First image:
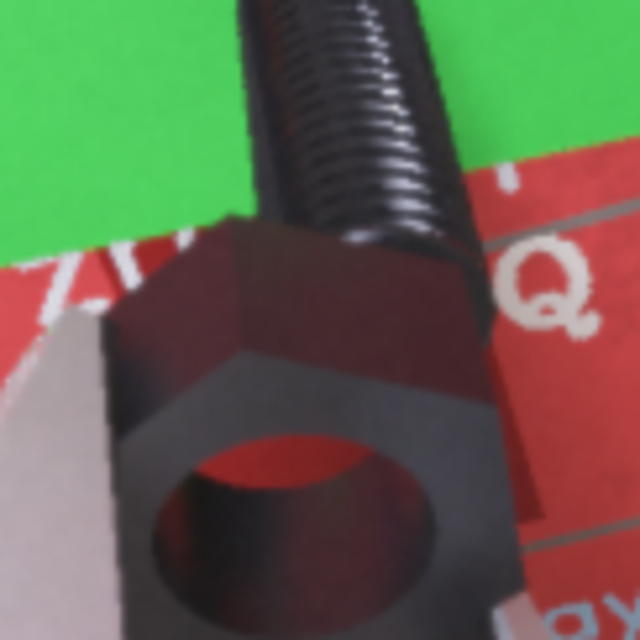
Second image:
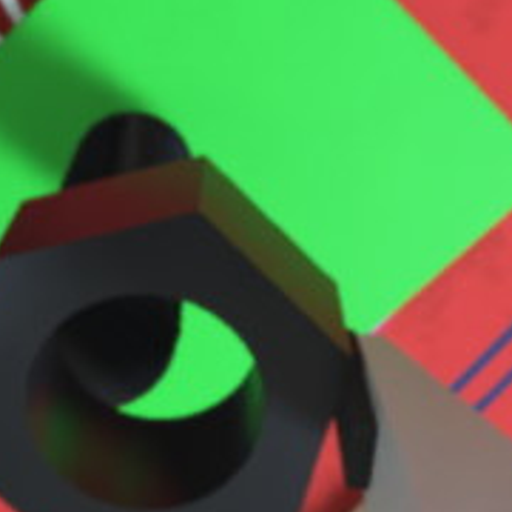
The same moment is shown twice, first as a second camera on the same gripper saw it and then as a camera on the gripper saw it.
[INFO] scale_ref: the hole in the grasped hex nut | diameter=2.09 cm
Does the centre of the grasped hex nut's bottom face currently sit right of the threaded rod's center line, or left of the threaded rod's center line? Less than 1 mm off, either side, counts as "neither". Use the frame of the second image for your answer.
right

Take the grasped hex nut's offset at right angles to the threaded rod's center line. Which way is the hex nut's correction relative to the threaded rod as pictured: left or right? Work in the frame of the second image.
Left

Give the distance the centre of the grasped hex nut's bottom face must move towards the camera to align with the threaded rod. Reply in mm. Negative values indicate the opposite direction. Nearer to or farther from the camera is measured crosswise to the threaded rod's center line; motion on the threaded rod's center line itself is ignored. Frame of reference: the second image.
-6.7

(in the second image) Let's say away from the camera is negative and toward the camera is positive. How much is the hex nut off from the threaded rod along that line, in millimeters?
+6.7 mm
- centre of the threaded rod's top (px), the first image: (382, 325)
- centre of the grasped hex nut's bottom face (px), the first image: (277, 393)
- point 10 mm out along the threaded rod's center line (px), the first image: (396, 401)
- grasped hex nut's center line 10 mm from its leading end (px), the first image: (286, 477)
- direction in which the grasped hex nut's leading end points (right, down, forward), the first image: [0.00, -0.61, 0.79]
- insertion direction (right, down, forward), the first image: [0.01, -0.61, 0.79]
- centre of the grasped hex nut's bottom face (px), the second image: (157, 324)
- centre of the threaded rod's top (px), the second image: (90, 334)
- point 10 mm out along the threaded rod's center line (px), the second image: (79, 375)
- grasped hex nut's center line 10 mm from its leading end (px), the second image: (150, 369)
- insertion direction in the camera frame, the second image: [0.03, -0.30, 0.95]
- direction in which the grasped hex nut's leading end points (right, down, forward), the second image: [0.04, -0.30, 0.95]
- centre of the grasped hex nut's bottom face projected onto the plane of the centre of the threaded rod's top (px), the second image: (162, 291)
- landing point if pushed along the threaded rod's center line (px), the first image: (270, 328)
